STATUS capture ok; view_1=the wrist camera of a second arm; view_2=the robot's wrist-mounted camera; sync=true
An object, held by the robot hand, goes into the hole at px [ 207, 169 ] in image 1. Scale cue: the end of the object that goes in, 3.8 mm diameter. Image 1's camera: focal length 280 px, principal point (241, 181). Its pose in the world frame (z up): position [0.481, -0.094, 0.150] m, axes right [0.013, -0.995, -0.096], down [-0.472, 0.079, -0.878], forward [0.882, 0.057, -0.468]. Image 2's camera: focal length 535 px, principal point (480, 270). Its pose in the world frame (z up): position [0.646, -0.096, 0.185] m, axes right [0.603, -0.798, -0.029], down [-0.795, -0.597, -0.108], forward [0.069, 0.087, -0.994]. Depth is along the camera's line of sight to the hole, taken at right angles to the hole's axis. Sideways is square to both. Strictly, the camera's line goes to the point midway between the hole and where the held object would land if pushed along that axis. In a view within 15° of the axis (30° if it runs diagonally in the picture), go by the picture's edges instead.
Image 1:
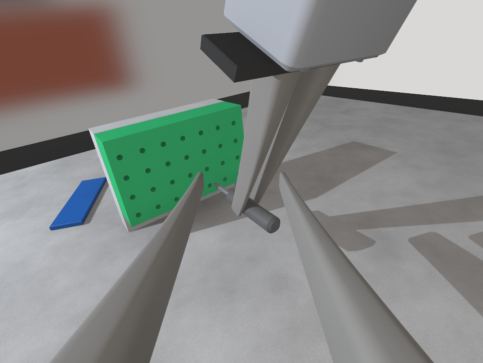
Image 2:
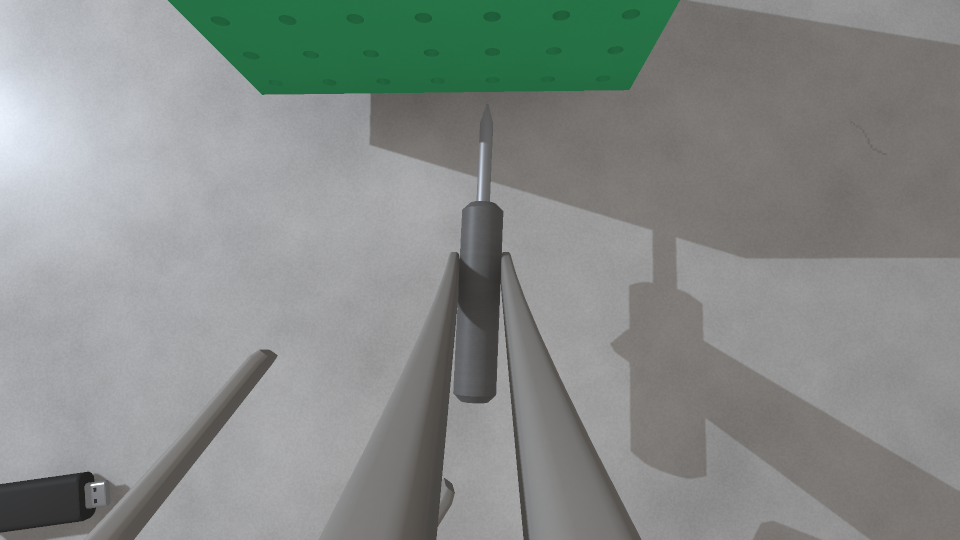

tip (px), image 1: (213, 182)
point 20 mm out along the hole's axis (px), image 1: (218, 176)
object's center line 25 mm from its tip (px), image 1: (228, 193)
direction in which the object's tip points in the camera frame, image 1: [-0.55, -0.33, 0.76]
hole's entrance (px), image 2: (492, 52)
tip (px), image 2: (487, 104)
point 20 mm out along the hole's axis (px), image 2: (492, 122)
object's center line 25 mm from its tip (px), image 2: (483, 188)
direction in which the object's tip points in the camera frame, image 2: [0.04, -0.99, 0.12]
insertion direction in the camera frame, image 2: [0.00, -0.99, 0.11]
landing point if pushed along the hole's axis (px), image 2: (487, 68)
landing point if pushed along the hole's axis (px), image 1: (207, 178)
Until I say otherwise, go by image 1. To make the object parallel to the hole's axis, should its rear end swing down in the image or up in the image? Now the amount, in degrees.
1 deg up
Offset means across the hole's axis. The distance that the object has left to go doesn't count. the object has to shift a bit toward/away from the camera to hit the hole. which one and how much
toward, 5.9 mm
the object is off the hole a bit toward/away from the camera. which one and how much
away, 5.9 mm
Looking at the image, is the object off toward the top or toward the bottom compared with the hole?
It's off toward the bottom of the image.
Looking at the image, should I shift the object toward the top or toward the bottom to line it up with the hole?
Shift it toward the top of the image.
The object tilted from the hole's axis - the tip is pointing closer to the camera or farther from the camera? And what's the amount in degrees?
2 deg farther
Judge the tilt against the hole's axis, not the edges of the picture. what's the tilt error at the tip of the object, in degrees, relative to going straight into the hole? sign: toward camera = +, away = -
-2°
